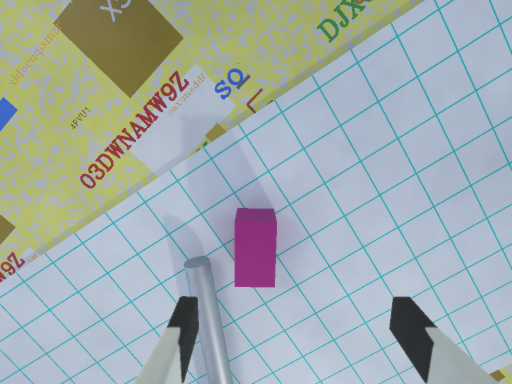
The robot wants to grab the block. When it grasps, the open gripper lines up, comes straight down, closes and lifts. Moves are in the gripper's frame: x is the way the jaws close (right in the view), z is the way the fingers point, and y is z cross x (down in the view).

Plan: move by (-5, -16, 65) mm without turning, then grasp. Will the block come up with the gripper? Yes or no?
Yes

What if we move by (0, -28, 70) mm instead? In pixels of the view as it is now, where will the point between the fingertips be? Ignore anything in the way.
(281, 200)

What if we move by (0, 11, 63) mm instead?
(280, 264)

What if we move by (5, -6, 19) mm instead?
(300, 275)
